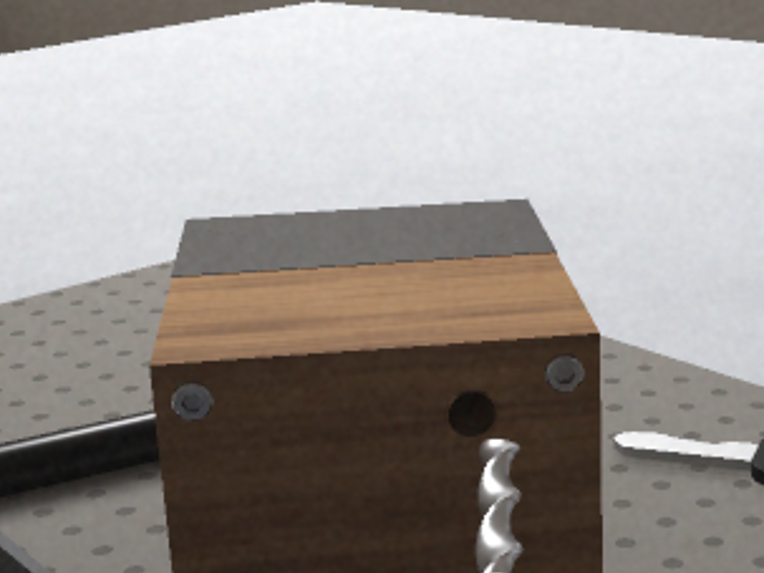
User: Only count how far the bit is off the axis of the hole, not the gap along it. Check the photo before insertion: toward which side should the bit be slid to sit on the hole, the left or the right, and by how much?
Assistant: The left, 3 mm
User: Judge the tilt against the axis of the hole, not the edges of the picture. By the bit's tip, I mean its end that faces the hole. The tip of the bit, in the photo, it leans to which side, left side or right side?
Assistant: right
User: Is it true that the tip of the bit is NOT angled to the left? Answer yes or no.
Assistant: yes
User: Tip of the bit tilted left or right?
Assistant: Right
